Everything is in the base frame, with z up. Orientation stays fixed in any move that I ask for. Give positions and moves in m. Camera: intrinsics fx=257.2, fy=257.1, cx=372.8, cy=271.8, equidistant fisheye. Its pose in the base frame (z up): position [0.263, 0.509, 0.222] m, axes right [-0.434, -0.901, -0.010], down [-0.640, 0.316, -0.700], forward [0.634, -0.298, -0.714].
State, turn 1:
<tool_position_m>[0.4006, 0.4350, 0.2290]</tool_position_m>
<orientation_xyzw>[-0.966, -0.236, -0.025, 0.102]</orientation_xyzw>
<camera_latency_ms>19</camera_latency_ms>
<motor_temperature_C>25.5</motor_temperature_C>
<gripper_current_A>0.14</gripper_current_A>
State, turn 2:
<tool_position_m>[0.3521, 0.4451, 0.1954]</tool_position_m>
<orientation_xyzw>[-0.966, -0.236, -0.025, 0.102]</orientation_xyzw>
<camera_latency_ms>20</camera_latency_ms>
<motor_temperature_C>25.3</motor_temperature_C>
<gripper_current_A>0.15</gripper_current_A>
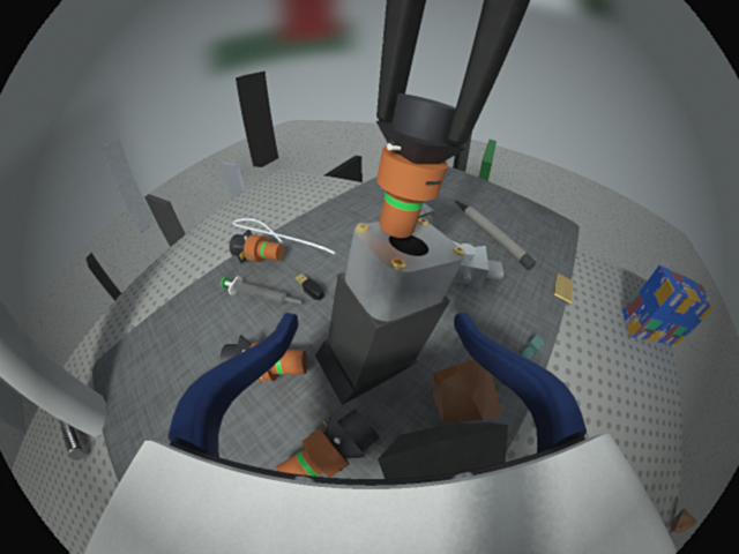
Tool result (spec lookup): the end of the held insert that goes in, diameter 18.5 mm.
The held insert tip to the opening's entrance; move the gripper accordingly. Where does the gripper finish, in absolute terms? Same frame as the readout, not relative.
[0.3414, 0.4440, 0.1919]
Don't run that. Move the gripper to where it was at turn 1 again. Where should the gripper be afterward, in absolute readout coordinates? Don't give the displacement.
[0.4006, 0.4350, 0.2290]
